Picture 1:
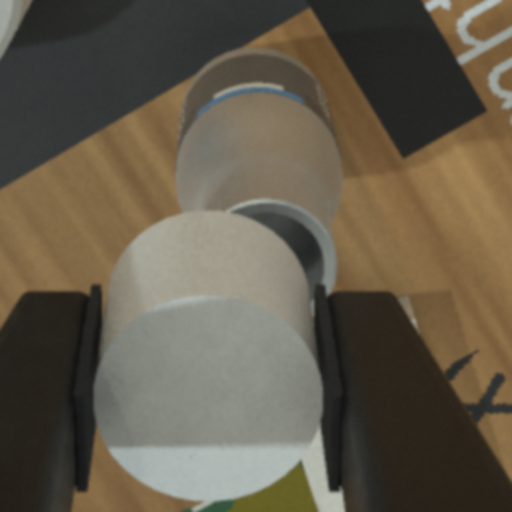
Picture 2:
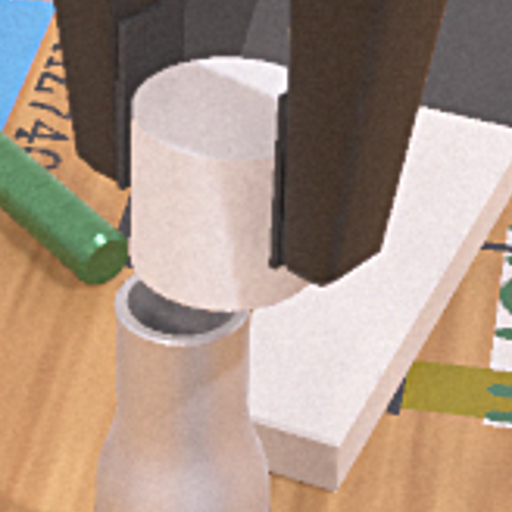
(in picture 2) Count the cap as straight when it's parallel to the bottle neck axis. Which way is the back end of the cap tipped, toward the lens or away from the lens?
Away from the lens
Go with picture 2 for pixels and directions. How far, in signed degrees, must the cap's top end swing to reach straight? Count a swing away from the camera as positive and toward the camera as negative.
-2°
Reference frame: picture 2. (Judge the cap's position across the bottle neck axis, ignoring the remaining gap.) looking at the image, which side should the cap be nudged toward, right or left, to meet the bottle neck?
left
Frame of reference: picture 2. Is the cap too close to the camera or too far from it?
Too close
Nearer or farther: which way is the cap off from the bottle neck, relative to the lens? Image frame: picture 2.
Nearer
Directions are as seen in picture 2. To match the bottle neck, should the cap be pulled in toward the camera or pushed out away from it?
Pushed out
